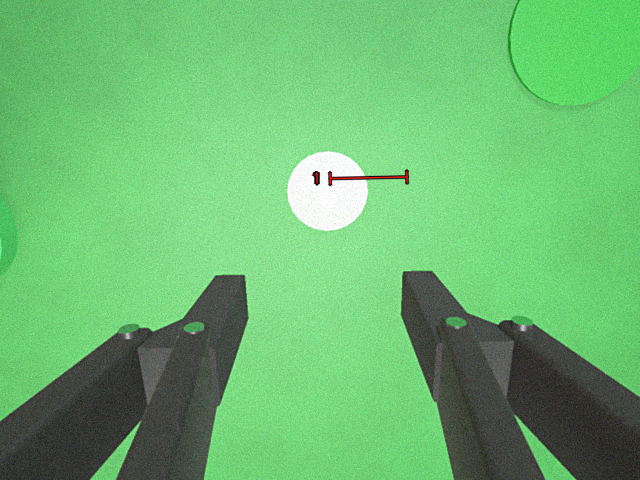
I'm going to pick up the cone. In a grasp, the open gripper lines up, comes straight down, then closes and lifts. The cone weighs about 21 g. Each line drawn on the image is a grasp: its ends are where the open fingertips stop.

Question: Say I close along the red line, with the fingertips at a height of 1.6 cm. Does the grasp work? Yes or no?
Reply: No
